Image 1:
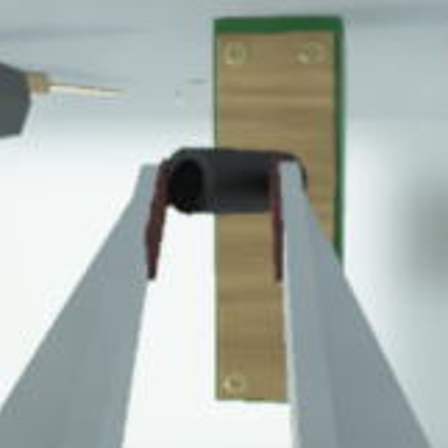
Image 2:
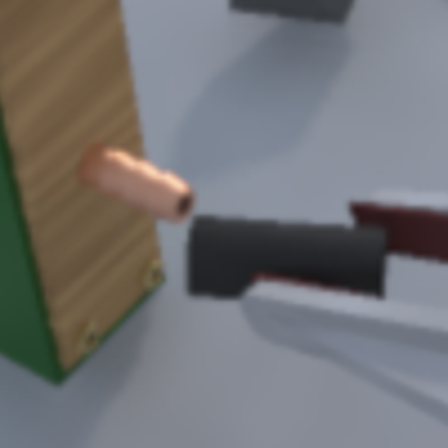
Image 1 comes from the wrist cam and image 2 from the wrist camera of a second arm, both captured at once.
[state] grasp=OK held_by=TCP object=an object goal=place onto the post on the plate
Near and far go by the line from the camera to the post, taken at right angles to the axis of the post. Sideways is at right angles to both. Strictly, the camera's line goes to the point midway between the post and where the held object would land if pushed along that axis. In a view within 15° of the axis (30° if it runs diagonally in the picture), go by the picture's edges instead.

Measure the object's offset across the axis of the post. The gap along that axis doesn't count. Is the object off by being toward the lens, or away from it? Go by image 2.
Toward the lens, 1 mm.

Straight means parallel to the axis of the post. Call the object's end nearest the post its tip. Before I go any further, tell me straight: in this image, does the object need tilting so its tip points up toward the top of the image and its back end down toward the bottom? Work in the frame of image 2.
Yes

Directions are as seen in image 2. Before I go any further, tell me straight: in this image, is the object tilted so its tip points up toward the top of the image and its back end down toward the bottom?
No

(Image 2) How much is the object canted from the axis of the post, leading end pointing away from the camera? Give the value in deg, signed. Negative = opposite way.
-19

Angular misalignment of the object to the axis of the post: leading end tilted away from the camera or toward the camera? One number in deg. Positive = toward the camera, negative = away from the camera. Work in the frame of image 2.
+19

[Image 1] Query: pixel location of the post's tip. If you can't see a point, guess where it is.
(258, 194)

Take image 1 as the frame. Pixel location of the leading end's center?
(282, 182)

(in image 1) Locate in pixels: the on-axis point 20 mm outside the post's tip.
(244, 199)

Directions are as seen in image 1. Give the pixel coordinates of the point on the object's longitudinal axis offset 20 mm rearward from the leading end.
(228, 181)

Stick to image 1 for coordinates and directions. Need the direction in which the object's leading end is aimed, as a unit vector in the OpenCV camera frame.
[0.60, 0.00, 0.80]

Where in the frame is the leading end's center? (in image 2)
(192, 255)

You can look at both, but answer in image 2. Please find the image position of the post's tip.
(184, 205)

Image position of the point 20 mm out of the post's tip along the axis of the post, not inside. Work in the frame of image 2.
(277, 248)

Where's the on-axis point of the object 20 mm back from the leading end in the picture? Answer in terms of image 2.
(307, 264)

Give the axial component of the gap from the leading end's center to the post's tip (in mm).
6 mm

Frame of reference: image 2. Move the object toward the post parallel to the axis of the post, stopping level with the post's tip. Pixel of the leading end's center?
(163, 241)

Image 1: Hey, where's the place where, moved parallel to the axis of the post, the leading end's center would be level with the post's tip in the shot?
(285, 181)

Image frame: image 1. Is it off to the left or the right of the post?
right

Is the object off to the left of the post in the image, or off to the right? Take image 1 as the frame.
It's off to the right.
